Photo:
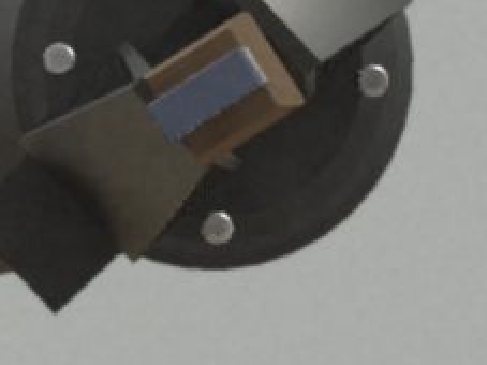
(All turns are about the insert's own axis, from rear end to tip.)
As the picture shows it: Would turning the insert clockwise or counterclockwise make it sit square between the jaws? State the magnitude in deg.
Counterclockwise, 11 degrees
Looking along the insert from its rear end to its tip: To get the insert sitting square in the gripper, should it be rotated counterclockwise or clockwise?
Clockwise
